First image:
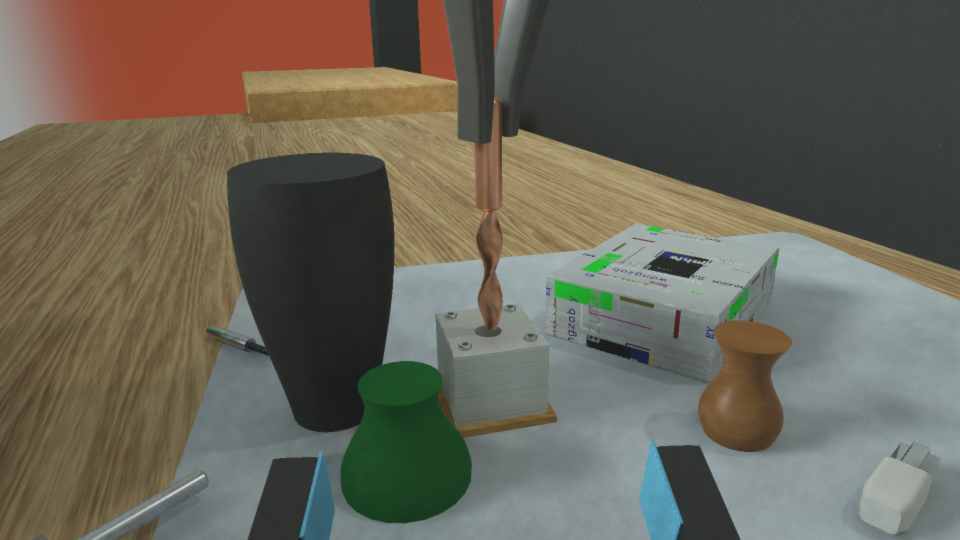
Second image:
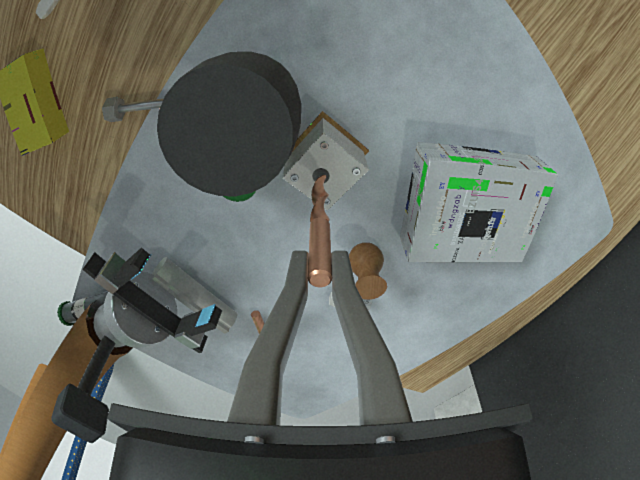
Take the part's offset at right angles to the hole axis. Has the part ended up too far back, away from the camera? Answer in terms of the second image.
Yes
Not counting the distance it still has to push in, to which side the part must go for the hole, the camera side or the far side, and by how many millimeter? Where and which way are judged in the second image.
To the camera side, 1.5 mm.
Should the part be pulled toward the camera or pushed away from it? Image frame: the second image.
pulled
